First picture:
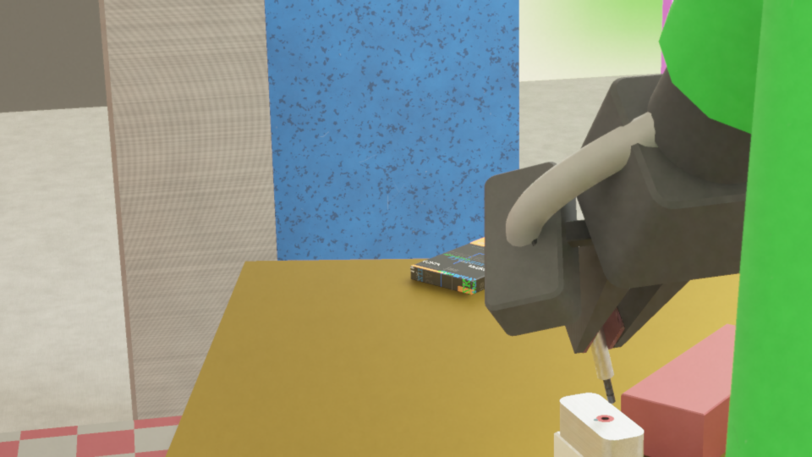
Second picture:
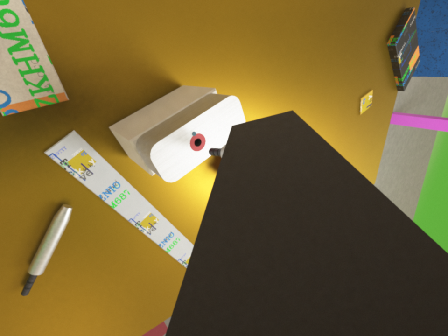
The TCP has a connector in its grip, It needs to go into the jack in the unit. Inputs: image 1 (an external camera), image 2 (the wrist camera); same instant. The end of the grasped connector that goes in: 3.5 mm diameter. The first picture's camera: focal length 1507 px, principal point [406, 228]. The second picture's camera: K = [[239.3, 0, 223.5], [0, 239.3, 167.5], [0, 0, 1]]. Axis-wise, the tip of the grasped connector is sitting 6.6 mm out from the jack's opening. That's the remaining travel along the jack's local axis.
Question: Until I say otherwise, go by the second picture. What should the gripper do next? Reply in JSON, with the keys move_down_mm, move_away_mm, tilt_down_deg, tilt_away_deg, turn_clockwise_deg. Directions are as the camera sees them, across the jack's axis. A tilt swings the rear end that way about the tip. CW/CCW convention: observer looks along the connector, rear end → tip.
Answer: {"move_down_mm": -1.4, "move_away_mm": -4.1, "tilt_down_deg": 9, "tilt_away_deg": 11, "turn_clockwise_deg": 0}
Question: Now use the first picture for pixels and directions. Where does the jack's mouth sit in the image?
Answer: [605, 418]
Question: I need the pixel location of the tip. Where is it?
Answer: [612, 402]
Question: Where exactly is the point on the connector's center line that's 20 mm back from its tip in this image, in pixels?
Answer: [603, 364]
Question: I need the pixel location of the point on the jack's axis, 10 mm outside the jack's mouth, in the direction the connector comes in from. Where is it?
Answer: [605, 398]
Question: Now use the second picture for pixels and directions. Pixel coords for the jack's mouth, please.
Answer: [197, 142]
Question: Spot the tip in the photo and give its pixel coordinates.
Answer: [211, 151]
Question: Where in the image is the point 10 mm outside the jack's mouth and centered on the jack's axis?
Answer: [210, 147]
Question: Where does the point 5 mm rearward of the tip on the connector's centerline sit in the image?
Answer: [217, 152]
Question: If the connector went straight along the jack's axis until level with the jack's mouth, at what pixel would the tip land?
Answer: [203, 148]
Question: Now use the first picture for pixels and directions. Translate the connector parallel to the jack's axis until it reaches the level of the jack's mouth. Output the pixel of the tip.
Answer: [611, 415]
